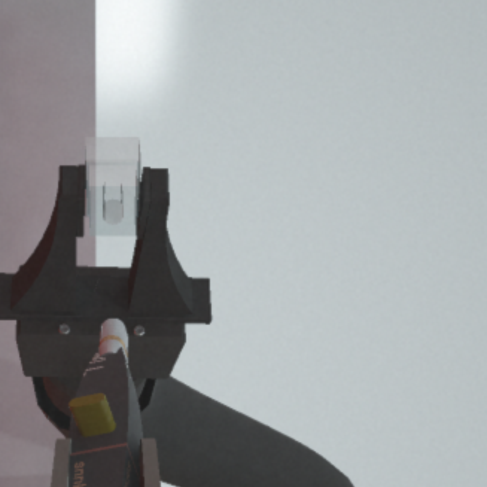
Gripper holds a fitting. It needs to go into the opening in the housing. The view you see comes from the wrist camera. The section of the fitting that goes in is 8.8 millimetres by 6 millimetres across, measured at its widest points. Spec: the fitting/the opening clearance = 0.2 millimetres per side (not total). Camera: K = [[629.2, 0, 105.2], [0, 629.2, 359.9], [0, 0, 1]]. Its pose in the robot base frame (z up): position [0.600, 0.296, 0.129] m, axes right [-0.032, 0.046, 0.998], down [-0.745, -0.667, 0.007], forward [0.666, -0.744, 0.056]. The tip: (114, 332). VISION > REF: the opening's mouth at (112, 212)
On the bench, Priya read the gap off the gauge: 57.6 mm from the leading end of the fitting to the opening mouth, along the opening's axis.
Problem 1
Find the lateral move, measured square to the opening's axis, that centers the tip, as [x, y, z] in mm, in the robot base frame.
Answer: [0.0, 0.2, 0.0]
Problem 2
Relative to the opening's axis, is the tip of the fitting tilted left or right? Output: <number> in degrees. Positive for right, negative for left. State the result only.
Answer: +2.4
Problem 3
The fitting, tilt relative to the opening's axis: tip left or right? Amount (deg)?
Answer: 2.4 degrees right
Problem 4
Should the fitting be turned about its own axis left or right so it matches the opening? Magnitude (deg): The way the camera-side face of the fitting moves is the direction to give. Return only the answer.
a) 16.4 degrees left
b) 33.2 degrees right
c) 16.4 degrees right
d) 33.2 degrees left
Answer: c
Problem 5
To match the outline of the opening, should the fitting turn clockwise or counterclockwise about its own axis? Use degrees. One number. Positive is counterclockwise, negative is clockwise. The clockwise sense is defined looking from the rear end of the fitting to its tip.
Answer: -16.4
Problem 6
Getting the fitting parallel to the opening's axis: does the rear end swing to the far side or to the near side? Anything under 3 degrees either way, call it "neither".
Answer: Far side
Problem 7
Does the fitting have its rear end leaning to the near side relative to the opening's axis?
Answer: Yes
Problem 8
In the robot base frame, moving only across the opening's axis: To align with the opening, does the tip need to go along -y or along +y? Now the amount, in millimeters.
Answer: 0.2 mm +y
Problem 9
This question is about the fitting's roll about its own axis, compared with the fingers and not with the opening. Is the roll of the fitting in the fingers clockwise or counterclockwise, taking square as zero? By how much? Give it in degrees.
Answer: 16.1 degrees counterclockwise
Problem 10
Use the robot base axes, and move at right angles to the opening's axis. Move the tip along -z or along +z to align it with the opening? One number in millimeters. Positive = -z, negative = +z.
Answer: 0.0
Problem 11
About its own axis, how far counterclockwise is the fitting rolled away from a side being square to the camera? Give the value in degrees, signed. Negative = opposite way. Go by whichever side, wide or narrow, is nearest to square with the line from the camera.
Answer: +18.9
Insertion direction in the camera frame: [0.00, -0.70, 0.72]
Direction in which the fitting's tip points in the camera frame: [0.05, -0.56, 0.83]
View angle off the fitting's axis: 31.6 degrees
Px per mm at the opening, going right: 3.1
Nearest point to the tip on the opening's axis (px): (114, 331)
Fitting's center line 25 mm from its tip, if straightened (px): (115, 405)
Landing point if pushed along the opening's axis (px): (112, 212)
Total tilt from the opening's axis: 10.5 degrees
